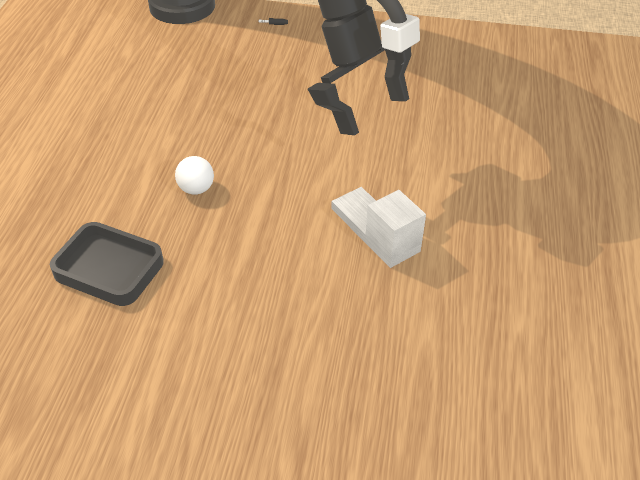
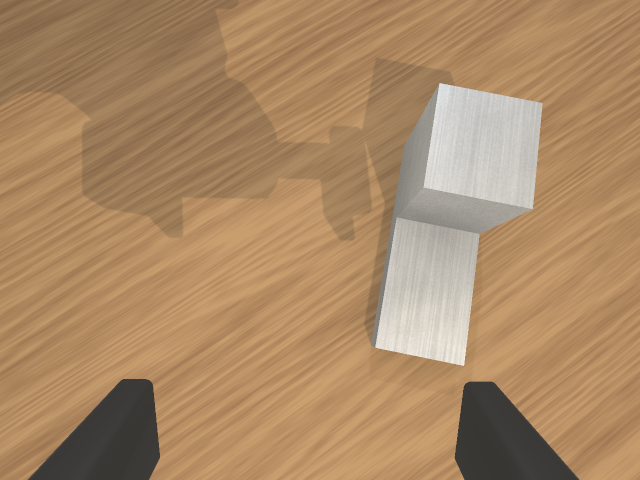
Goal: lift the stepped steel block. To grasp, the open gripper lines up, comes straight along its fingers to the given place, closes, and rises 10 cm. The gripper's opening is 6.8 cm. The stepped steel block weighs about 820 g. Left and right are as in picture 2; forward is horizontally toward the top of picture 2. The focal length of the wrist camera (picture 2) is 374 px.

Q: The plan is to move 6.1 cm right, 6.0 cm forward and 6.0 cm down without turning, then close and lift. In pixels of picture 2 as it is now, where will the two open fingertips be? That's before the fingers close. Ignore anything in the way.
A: (376, 224) and (538, 226)

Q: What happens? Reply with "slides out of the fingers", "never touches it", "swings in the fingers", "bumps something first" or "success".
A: success
